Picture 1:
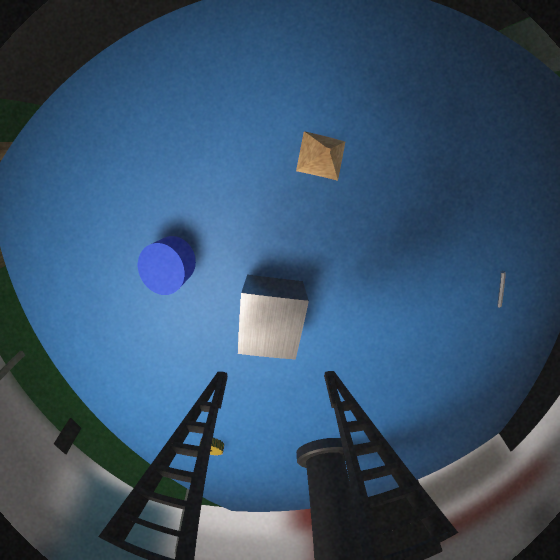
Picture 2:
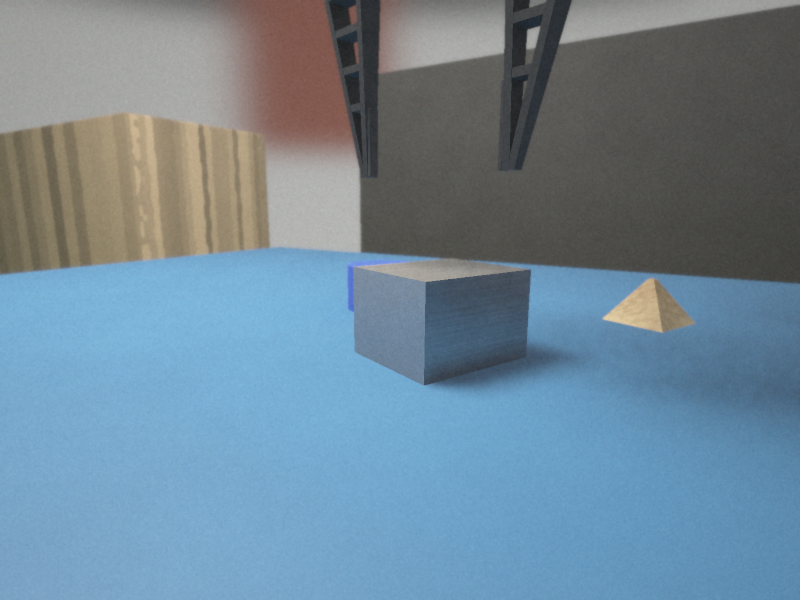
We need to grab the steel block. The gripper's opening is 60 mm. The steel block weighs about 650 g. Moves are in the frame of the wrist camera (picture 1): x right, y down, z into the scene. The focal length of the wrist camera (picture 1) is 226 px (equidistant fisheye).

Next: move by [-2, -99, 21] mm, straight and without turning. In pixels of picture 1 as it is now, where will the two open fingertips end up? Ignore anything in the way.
[230, 220] and [317, 220]

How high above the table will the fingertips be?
13 mm

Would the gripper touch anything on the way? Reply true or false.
false
